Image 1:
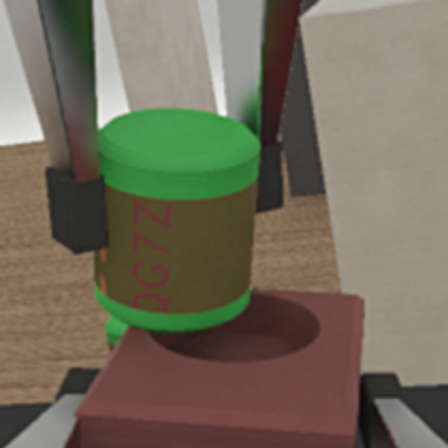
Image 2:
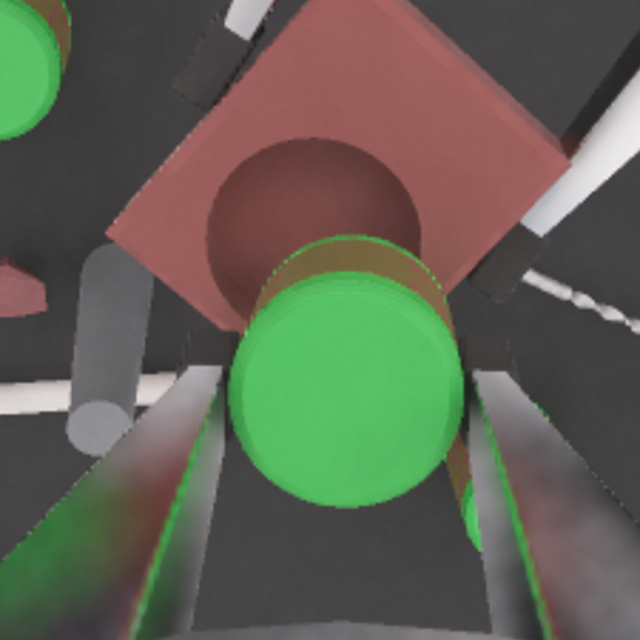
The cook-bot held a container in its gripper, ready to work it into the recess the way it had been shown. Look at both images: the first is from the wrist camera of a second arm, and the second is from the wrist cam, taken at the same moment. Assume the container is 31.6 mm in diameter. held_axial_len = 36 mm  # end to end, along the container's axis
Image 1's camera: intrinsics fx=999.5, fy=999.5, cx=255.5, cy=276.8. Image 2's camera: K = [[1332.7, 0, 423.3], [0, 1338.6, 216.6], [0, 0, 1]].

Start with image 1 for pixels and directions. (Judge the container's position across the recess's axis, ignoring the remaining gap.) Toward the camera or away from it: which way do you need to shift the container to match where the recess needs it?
Toward
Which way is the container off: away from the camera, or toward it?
away
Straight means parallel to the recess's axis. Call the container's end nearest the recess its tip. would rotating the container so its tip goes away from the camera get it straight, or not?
no
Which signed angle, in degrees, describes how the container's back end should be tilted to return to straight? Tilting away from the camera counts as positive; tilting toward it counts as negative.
+6°
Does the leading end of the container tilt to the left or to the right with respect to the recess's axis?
Left
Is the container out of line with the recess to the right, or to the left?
left
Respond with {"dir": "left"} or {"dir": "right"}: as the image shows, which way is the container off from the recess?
{"dir": "left"}
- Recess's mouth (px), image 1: [234, 324]
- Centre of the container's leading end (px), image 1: [172, 299]
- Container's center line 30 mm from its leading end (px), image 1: [176, 162]
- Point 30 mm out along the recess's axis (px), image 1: [234, 178]
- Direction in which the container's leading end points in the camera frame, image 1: [-0.06, 0.89, 0.46]
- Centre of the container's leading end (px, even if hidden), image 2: [352, 330]
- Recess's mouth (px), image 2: [314, 243]
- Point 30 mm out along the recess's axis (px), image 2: [298, 310]
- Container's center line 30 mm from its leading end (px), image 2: [347, 385]
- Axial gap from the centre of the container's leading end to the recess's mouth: 2.0 mm
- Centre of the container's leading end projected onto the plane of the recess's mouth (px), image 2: [353, 325]
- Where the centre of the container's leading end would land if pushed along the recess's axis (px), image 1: [172, 308]
